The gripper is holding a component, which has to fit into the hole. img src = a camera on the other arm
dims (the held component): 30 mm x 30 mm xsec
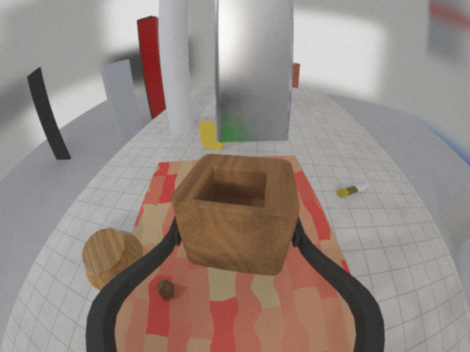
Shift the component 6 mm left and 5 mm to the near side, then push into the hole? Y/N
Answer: No. Twist the component 15° clockwise, as seen from its tail end. Then make that move, and push it straight in.
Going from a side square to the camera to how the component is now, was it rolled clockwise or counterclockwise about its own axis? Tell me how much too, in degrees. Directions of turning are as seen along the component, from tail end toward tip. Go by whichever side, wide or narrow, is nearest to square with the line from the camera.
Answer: 9° counterclockwise
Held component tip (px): (248, 131)
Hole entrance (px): (234, 183)
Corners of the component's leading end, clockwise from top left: (216, 124), (270, 123), (289, 141), (216, 142)
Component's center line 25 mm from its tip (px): (249, 78)
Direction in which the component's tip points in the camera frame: [0.00, 0.87, 0.49]
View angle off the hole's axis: 58°
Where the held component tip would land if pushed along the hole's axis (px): (246, 178)
